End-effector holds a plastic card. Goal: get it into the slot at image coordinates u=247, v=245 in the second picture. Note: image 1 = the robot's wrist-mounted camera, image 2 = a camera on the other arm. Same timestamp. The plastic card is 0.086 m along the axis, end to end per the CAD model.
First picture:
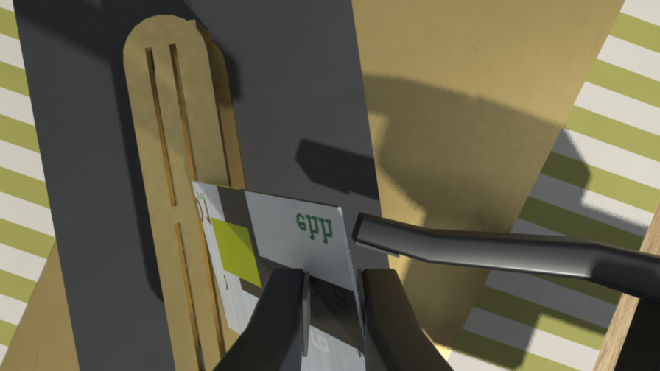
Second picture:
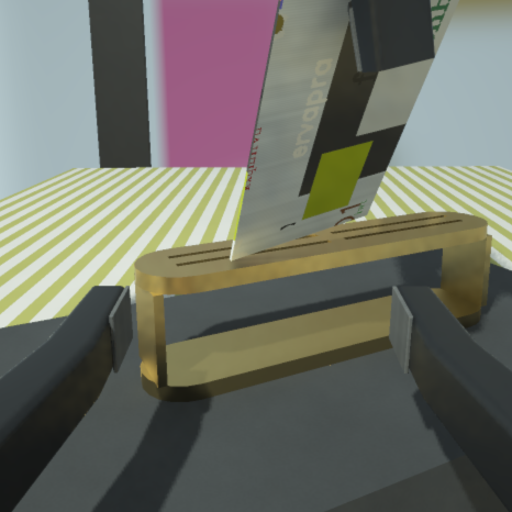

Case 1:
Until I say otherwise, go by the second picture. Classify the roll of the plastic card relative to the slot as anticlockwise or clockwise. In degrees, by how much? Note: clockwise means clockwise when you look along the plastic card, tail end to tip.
5° anticlockwise

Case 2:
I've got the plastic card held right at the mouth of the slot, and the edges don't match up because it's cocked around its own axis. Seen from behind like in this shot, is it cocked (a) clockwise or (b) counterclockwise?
b

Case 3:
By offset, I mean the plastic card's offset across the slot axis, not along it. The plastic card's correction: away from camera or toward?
Away from the camera.

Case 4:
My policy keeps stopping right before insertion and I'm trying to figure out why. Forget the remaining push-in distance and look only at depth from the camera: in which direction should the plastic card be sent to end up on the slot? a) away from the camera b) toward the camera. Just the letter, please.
a

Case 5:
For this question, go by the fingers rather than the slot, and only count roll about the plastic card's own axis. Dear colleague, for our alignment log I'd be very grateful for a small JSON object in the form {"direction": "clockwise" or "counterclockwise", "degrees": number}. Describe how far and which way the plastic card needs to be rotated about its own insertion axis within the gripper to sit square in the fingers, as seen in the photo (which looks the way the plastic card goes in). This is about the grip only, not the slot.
{"direction": "clockwise", "degrees": 14}

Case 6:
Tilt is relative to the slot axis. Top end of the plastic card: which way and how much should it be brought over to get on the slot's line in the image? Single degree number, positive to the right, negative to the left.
-10°

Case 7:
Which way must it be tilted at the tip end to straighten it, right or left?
right

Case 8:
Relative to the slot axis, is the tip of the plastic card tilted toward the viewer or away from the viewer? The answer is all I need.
Away

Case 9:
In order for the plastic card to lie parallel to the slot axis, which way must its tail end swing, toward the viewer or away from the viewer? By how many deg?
33° away
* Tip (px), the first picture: (211, 255)
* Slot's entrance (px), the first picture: (190, 299)
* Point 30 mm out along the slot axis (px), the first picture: (165, 326)
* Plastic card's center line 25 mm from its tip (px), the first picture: (242, 269)
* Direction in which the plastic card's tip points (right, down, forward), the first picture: [-0.56, -0.07, 0.83]
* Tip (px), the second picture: (302, 236)
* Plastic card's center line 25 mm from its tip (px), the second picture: (320, 181)
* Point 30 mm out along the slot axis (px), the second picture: (246, 157)
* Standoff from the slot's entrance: 4.1 mm
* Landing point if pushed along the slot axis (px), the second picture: (302, 247)
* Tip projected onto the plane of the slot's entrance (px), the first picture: (214, 253)

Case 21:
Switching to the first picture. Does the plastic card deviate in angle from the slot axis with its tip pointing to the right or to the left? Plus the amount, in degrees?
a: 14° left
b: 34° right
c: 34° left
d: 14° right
c

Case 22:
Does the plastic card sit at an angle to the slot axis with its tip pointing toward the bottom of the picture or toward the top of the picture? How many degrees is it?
1° up
